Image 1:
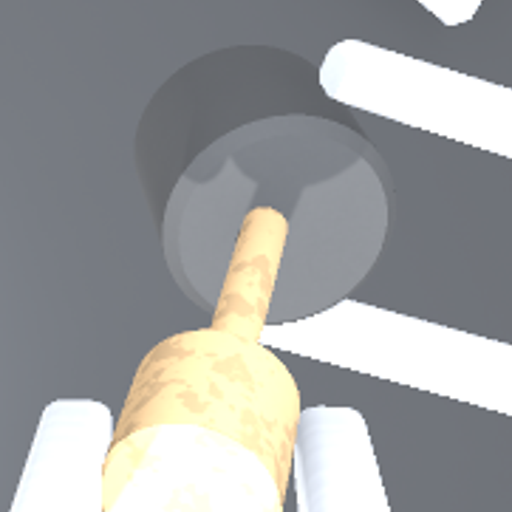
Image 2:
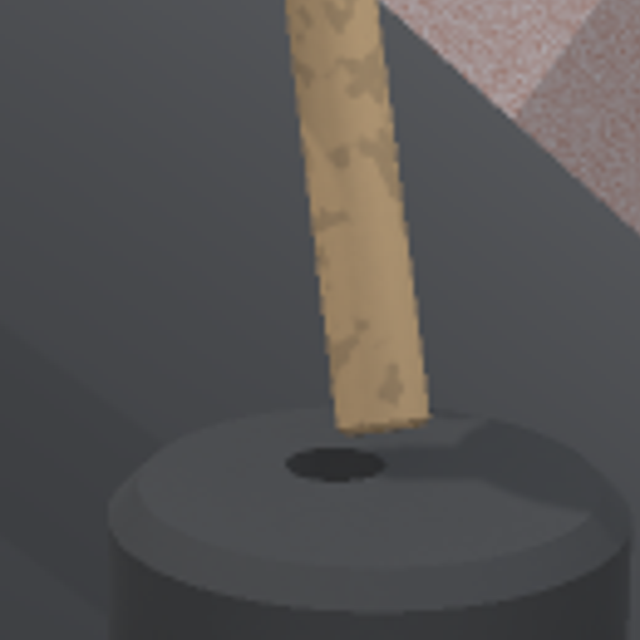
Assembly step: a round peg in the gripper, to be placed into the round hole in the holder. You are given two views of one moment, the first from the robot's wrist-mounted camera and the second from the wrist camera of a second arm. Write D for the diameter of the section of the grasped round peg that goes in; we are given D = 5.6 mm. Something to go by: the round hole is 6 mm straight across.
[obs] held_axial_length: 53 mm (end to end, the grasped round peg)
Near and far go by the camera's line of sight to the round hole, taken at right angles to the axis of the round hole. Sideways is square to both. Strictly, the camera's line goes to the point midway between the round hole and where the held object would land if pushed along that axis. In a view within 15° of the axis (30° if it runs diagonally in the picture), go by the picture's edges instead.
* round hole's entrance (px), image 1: (259, 239)
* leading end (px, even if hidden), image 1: (265, 225)
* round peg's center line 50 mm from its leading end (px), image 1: (193, 481)
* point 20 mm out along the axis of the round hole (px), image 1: (300, 326)
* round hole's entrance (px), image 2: (335, 464)
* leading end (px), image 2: (384, 431)
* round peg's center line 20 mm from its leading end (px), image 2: (343, 103)
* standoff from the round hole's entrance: 1.8 mm
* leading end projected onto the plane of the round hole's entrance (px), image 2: (384, 459)
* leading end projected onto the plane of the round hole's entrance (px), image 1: (262, 218)
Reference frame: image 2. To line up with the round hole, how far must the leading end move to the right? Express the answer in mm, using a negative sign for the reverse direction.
-2.9
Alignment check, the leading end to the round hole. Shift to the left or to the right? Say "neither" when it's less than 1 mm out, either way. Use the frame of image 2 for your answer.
left
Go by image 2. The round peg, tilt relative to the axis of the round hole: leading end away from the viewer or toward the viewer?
toward
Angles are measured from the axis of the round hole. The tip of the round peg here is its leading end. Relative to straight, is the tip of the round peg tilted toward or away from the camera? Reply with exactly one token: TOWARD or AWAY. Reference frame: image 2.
TOWARD
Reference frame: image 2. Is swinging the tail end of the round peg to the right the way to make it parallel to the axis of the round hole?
yes
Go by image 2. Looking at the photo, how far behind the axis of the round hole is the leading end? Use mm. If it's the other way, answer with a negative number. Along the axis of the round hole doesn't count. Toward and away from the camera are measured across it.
0.9
